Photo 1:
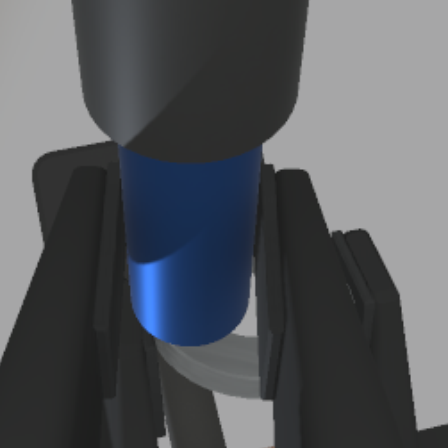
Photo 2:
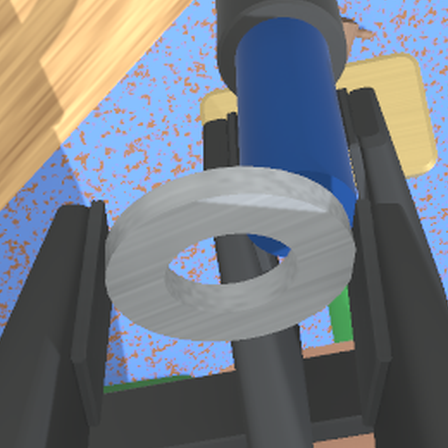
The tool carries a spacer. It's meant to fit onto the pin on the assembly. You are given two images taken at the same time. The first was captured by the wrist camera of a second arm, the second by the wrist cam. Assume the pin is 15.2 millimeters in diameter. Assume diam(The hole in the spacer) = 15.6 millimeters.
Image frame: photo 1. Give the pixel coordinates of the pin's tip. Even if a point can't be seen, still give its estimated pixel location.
(190, 293)
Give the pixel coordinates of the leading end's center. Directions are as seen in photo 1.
(250, 292)
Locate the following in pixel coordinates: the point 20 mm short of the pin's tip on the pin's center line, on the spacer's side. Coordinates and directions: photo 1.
(190, 368)
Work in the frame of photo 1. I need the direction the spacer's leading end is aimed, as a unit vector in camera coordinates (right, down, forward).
[0.05, -0.81, -0.59]
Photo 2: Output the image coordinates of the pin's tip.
(300, 216)
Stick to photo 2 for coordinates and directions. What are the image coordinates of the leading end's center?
(228, 246)
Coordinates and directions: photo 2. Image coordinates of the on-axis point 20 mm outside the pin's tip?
(314, 335)
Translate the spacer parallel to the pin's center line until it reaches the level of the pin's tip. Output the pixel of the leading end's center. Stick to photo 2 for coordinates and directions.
(226, 194)
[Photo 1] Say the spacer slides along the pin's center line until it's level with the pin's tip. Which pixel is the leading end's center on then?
(253, 254)
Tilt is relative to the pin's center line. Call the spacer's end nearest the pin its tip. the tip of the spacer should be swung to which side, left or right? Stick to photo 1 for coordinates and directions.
left
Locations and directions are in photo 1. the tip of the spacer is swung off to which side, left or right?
right
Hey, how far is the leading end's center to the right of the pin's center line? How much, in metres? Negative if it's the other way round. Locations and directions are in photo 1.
+0.0080
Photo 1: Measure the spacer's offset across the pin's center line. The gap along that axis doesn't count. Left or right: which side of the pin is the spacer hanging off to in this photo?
right
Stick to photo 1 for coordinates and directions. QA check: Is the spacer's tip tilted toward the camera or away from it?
The tip is tilted 11° away from the camera.
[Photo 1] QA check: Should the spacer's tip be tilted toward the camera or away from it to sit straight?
The tip should be tilted 11° toward the camera.
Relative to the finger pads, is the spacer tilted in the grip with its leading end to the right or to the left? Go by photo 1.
right
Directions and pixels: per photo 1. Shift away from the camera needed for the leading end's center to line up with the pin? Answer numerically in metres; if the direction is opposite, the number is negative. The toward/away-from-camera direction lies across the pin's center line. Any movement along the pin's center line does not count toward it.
-0.0064
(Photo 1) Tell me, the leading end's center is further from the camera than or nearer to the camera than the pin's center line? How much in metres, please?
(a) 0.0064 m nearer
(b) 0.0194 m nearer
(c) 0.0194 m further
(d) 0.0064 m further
d
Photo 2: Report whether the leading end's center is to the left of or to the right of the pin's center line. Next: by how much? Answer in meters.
left, 0.0092 m
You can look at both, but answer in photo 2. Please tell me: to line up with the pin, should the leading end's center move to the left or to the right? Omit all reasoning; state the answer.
right
